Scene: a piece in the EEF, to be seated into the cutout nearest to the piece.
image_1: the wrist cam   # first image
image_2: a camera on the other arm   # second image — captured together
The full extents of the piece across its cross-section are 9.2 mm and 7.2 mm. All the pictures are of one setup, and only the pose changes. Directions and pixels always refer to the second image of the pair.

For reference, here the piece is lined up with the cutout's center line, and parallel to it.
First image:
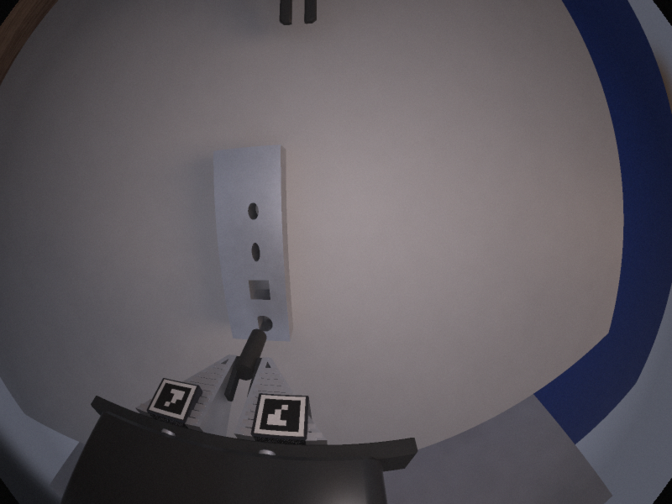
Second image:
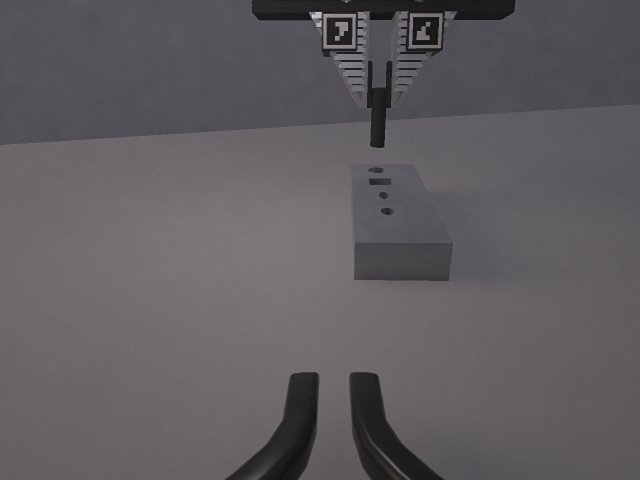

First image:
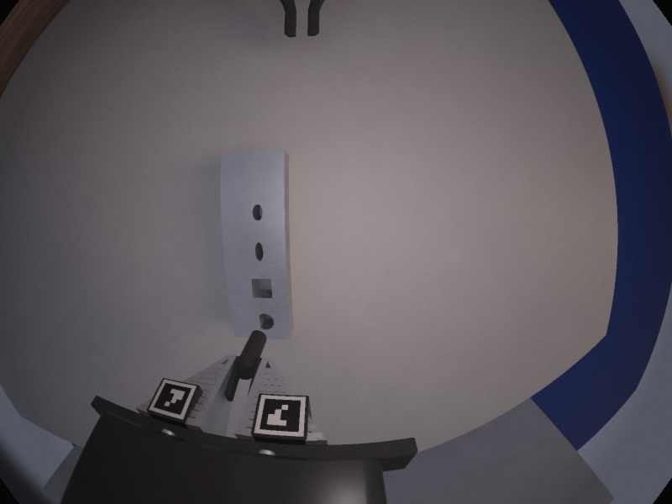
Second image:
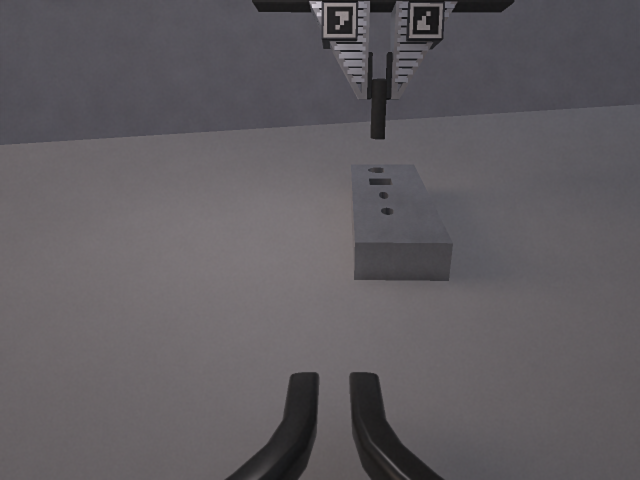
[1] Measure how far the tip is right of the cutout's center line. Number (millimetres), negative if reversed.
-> 0.0
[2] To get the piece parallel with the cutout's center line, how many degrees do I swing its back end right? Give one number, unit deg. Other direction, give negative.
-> 0
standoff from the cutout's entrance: 17.4 mm
